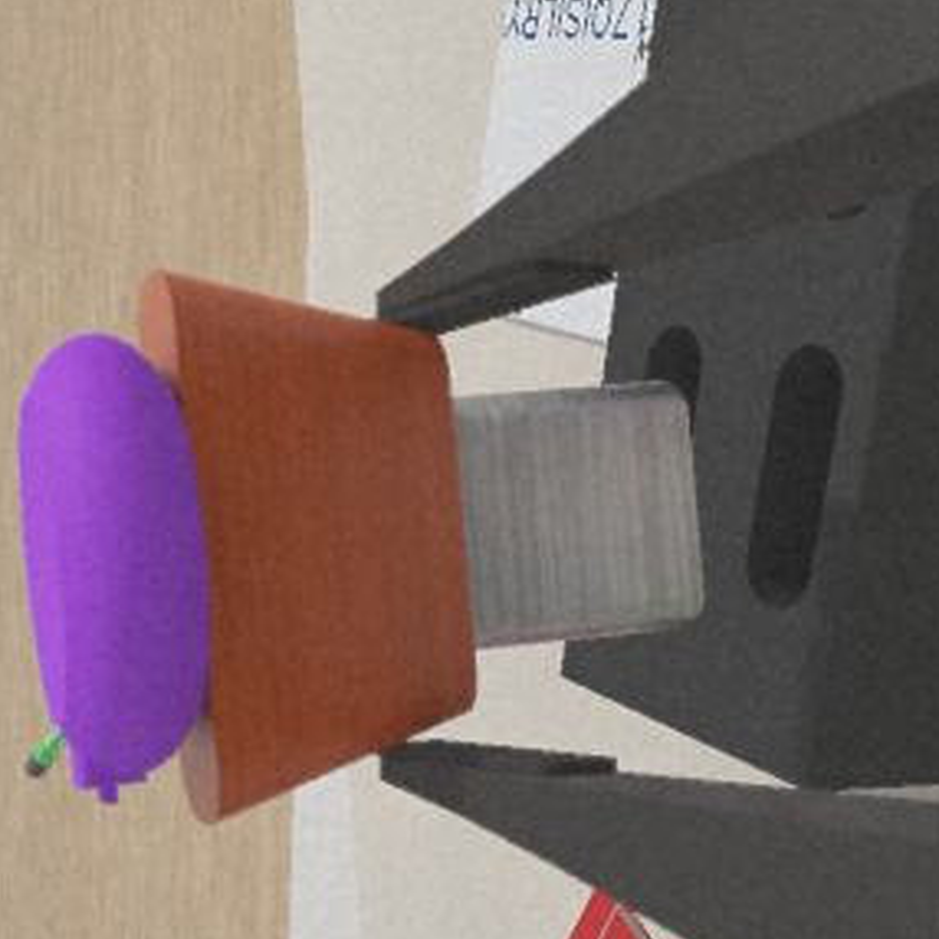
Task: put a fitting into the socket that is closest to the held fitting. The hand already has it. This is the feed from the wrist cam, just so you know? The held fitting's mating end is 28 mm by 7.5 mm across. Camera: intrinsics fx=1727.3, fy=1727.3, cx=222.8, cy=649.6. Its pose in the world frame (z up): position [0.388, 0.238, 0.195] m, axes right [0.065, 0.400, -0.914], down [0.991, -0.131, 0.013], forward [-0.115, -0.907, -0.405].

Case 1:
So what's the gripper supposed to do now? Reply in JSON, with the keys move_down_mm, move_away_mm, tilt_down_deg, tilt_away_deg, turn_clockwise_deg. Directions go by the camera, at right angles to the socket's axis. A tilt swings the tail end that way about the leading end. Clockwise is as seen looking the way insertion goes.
{"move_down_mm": -3.3, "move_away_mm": 3.8, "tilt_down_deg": -6, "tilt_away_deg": -10, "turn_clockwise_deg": 14}

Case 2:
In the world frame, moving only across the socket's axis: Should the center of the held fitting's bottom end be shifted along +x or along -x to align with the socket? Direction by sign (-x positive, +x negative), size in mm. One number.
4.1

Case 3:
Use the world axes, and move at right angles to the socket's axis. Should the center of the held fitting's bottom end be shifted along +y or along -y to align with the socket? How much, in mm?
3.0 mm -y

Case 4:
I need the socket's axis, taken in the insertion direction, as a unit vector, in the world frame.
[0.00, 0.00, -1.00]

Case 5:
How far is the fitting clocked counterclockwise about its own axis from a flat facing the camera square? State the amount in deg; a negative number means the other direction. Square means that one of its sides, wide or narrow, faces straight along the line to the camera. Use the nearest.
1

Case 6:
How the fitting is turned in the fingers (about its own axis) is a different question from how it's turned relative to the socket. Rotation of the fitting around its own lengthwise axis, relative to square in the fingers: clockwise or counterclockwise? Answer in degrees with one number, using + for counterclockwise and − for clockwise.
0

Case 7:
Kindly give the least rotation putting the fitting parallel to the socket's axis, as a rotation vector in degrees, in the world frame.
[-11, -4, 0]

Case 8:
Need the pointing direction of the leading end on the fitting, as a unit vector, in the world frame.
[-0.07, 0.19, -0.98]

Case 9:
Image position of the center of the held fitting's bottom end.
(680, 504)

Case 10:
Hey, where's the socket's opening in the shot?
(793, 478)

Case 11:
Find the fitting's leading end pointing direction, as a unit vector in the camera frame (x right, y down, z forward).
[0.97, -0.10, 0.23]

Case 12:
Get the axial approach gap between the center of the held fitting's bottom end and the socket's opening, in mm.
19.5

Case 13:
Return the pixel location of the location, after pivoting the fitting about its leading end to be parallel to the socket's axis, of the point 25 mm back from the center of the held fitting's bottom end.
(491, 499)

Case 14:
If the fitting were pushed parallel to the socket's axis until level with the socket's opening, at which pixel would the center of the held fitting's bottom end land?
(814, 507)
